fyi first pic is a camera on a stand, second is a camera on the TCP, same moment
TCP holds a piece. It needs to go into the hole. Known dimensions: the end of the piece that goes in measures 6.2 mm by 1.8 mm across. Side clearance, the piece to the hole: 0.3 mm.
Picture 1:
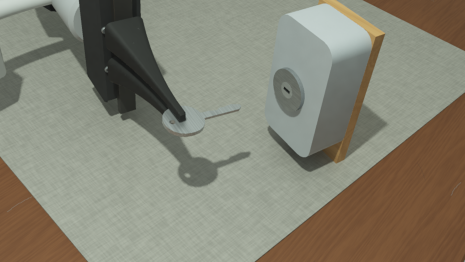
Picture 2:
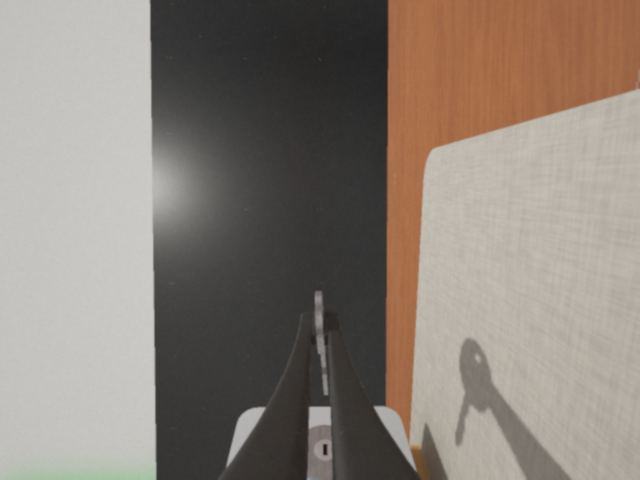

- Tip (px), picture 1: [240, 106]
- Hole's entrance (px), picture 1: [286, 90]
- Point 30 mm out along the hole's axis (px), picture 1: [252, 102]
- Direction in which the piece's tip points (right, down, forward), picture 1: [0.85, -0.24, 0.47]
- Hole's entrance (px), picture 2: [325, 449]
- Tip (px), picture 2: [326, 393]
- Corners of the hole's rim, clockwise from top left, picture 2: [322, 443], [327, 443], [327, 455], [323, 455]
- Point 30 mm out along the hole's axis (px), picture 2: [326, 406]
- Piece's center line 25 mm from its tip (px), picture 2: [322, 353]
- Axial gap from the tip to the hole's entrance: 39.2 mm
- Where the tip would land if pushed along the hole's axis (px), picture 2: [325, 451]
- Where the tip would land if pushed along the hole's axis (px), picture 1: [286, 89]
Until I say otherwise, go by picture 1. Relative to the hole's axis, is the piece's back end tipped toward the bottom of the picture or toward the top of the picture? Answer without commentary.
Up
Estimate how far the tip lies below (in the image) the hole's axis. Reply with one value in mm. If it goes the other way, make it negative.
-0.7
